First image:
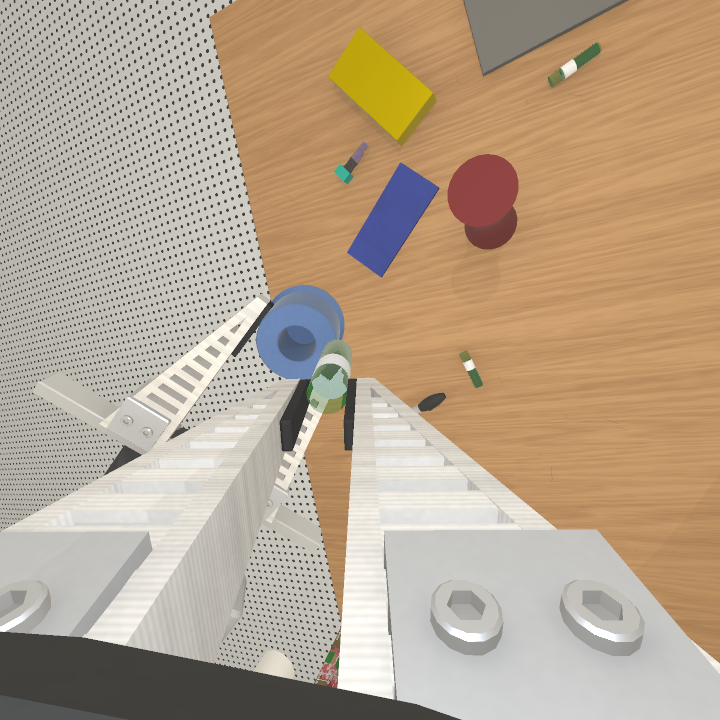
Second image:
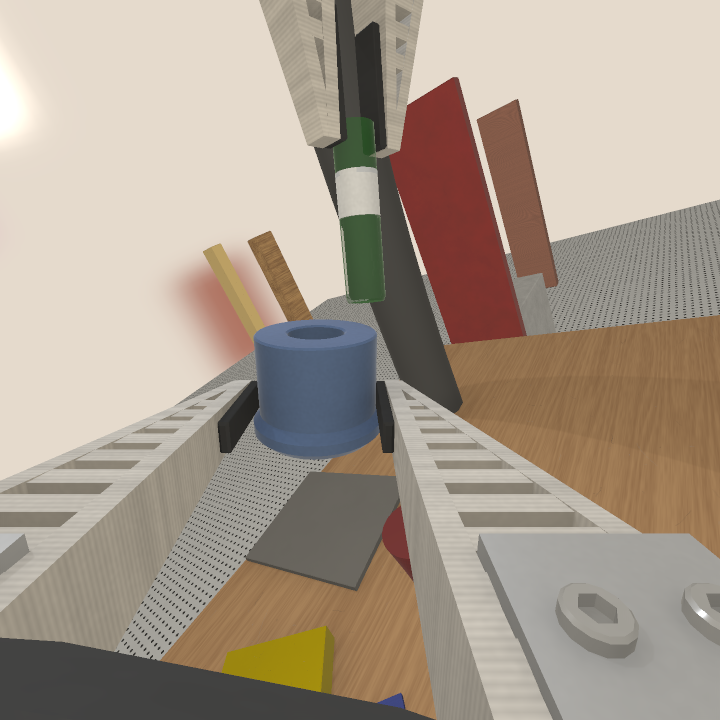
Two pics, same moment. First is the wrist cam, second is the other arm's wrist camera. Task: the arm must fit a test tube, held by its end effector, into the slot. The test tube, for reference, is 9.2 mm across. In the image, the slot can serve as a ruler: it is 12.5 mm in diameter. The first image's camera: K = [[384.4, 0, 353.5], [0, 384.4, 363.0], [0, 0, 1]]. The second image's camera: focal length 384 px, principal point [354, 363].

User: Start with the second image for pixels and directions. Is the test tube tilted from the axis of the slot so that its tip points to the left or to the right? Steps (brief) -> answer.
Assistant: Tip at [366, 301]
30 mm back along its center line: [355, 162]
If it were straight, that would be at [367, 158]
The difference has a component of 11.7 px to the left
At about 4.68 px/mm, that's 11.7 / 4.68 = 2.5 mm
Its rear end leans asin(2.5 / 30) = 5° that way, so its tip points to the right
Answer: right
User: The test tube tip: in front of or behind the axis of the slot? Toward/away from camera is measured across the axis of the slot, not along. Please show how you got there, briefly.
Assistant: The second image: tip at [366, 301], slot at [316, 331]
The first image: tip at [337, 353], slot at [296, 344]
Let g be the gap along the axis, d the offset away from the second image's camera, and s the offset to the right in the second image
s ≈ 11.4 mm
In the second image it looks 6.7 mm out along the axis: 0.97 g + 0.24 d - 0.02 s = 6.7
In the first image it looks -2.6 mm out along the axis: 0.39 g - 0.9 d + 0.19 s = -2.6
Solving: g = 5.3 mm, d = 7.6 mm
Answer: behind
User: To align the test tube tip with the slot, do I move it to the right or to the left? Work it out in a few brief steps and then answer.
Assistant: Tip at [366, 301], slot at [316, 331]
Gap along the axis ≈ 5.2 mm
Pushed straight in, it lands at [366, 323]
Its miss has a component of 50.0 px to the right
Scale that way ≈ 4.38 px/mm
Offset = 50.0 / 4.38 = 11.4 mm
Answer: left
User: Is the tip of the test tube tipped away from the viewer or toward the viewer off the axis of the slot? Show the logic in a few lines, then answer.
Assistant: If it were straight, the test tube would be seen about 81° from end-on
It's seen about 86° from end-on
Its rear end leans 86 - 81 = 5° away from the viewer, so its tip points toward the viewer
Answer: toward
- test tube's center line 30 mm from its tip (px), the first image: [329, 384]
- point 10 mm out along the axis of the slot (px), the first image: [291, 356]
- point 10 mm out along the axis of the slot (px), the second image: [314, 285]
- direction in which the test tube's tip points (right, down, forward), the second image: [0.09, 0.97, 0.22]
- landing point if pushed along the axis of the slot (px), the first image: [338, 347]
